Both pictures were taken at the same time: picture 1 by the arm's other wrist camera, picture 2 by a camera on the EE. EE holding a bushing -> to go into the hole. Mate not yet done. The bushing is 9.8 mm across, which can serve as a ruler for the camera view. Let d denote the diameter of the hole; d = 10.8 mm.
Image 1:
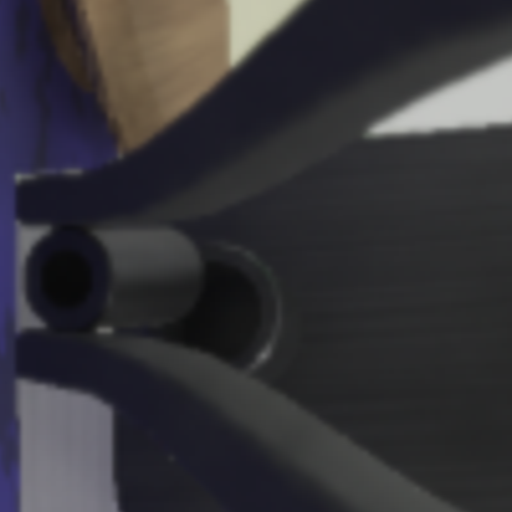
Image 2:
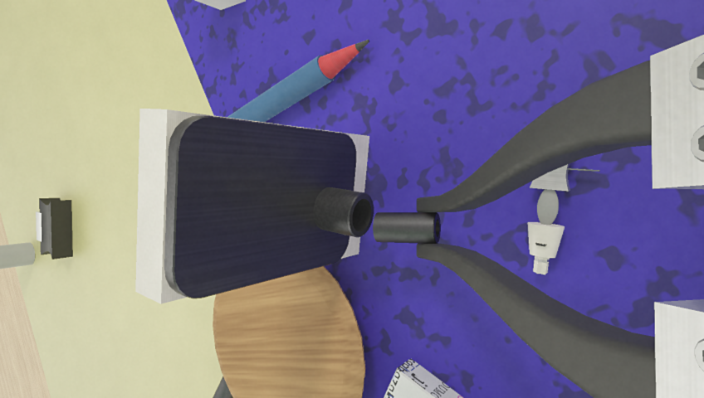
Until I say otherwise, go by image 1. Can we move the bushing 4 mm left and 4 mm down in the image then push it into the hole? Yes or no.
No. That move goes the wrong way. Tilt the bushing's back end 12° right and 8° up in the image, pivoting on its tip. Move the bushing 4 mm right and 4 mm down in the image. Then push it straight in.
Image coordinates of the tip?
x=160, y=275
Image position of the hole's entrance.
x=211, y=313
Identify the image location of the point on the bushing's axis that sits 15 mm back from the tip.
x=89, y=278
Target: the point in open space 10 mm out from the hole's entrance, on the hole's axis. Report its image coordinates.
x=189, y=301
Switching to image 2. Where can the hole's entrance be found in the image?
x=362, y=215
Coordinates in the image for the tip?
x=378, y=227
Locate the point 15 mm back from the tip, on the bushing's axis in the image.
x=423, y=227
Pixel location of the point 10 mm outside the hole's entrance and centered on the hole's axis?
x=388, y=220
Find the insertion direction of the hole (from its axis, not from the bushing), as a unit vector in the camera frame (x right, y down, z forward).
[-0.81, -0.15, 0.57]
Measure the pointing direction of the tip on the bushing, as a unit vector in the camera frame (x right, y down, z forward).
[-0.92, 0.01, 0.40]
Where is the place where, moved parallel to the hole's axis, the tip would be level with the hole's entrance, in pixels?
x=368, y=225
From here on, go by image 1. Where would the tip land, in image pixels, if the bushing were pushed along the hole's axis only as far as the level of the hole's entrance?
x=168, y=280
